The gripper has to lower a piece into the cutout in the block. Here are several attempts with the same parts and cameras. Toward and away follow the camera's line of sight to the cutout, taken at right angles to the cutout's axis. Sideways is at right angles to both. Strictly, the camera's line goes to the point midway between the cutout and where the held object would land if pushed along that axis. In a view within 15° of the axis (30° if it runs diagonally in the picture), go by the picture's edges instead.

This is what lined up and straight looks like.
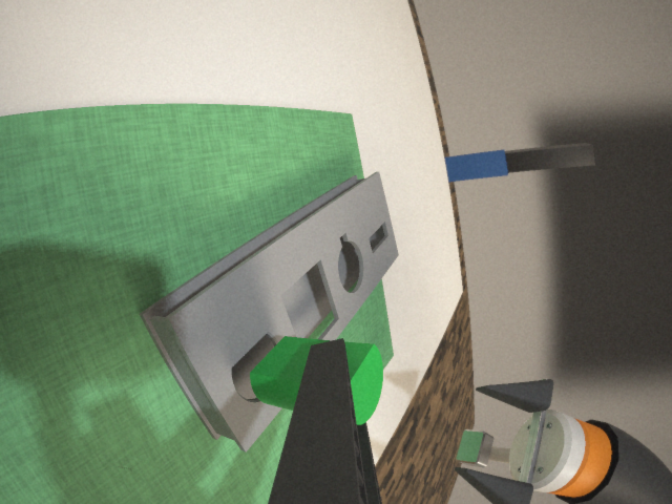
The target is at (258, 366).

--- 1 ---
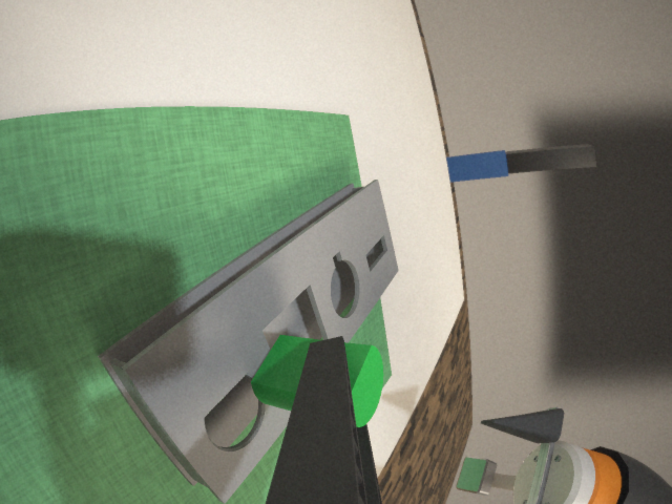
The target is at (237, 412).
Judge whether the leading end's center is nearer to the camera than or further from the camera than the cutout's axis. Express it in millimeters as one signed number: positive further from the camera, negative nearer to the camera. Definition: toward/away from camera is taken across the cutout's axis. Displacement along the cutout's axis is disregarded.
17.2
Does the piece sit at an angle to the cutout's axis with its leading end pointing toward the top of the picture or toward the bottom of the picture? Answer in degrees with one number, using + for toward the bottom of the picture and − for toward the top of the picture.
-1
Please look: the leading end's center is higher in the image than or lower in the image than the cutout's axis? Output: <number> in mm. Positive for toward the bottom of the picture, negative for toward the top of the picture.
-23.0
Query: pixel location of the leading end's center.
(275, 369)
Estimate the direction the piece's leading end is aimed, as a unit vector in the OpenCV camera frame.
[-0.86, 0.03, 0.51]

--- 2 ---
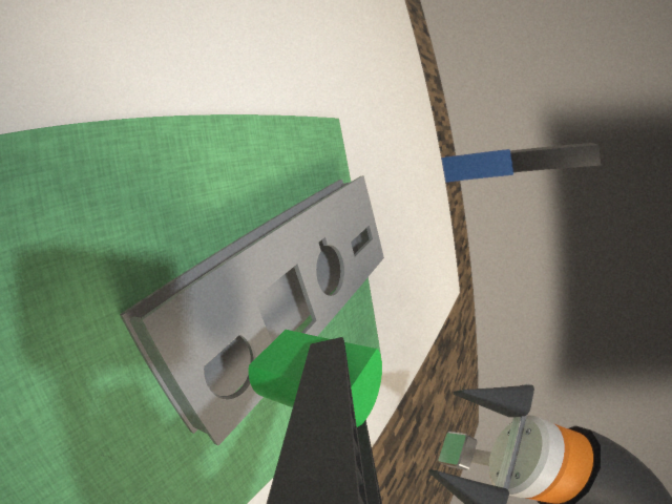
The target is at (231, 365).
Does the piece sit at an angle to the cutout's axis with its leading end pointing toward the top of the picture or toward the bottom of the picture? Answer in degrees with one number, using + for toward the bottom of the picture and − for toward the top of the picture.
-5
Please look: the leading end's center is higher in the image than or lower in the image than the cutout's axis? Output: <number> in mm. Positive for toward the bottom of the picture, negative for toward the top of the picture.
-6.0
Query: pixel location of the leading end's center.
(273, 362)
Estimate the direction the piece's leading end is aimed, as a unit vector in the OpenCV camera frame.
[-0.86, -0.07, 0.50]

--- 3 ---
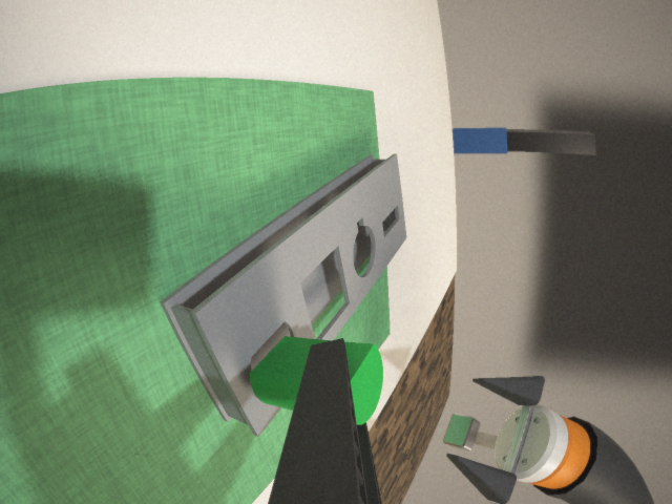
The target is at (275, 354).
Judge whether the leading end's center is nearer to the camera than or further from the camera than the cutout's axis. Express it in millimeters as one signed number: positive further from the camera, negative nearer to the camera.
-5.1
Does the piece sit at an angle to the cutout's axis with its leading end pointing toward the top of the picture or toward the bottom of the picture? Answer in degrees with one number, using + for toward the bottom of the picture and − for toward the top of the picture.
6
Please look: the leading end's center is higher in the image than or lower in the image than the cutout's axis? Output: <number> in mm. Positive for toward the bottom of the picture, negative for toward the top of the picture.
7.2
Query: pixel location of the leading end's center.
(275, 369)
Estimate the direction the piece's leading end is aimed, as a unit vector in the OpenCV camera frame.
[-0.85, 0.05, 0.52]

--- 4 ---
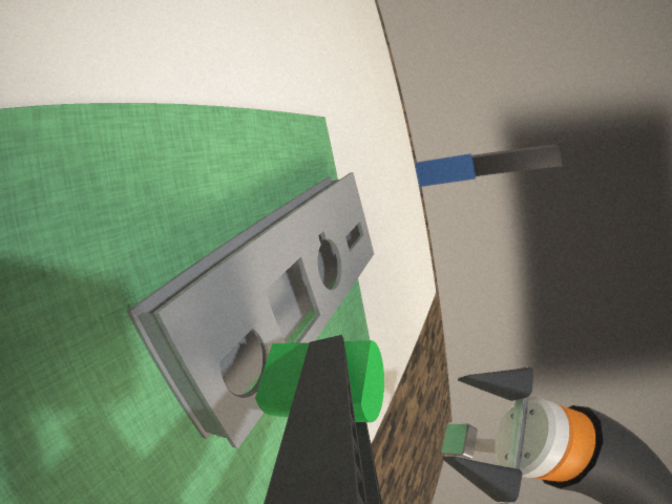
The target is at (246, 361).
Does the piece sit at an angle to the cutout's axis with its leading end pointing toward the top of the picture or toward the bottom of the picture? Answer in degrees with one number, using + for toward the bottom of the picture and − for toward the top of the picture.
3
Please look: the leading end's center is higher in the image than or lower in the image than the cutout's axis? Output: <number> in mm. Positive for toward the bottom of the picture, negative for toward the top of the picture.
7.1
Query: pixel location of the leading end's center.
(274, 379)
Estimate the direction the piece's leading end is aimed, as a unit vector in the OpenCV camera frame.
[-0.92, 0.13, 0.37]

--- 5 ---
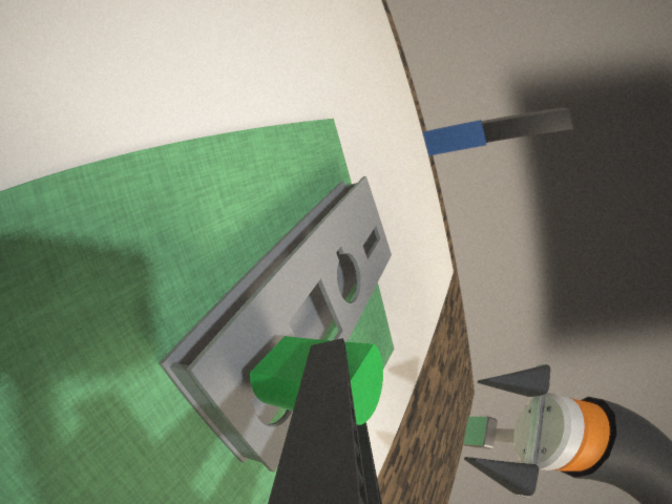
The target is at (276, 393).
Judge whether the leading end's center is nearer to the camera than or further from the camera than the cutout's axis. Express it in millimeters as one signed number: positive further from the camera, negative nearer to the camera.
-15.5
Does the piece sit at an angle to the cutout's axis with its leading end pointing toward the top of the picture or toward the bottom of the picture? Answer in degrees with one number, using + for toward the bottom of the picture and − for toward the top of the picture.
-4
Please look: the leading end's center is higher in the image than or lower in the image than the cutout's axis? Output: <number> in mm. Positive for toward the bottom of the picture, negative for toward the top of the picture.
-11.5
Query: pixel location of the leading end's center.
(275, 369)
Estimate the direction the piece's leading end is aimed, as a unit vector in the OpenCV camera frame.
[-0.85, 0.05, 0.52]

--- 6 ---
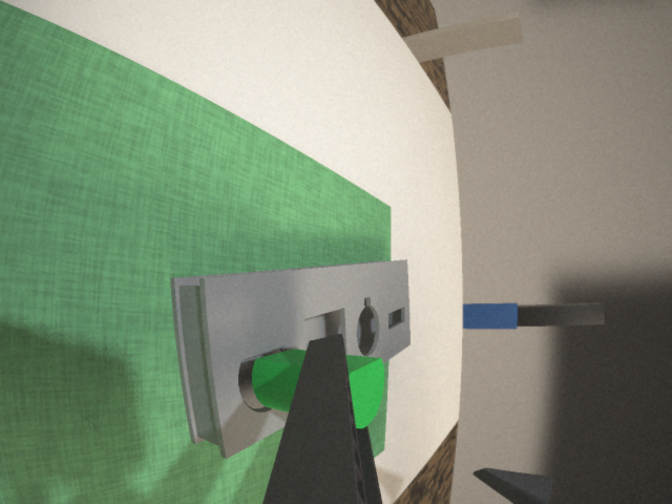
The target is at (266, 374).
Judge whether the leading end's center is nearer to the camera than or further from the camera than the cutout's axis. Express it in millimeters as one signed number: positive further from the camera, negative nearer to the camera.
4.2
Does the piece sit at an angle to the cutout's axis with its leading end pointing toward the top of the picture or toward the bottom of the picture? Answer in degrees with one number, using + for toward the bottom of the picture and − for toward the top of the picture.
0
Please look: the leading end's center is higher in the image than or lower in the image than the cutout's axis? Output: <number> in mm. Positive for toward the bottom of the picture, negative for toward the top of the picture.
-1.7
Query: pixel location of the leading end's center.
(277, 373)
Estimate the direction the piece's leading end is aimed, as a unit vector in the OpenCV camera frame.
[-0.85, 0.05, 0.52]

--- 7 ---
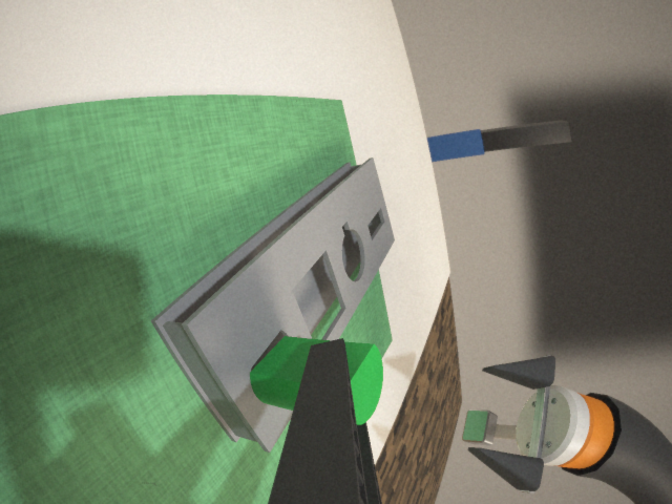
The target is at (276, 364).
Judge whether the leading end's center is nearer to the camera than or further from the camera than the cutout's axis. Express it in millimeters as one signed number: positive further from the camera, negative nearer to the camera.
-1.8
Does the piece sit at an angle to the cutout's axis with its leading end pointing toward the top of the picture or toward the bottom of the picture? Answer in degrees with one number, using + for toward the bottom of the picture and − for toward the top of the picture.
-2
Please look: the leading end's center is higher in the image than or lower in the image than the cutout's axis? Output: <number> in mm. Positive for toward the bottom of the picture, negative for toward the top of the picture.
2.6
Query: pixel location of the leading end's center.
(275, 369)
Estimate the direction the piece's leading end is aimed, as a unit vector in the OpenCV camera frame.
[-0.85, 0.05, 0.52]
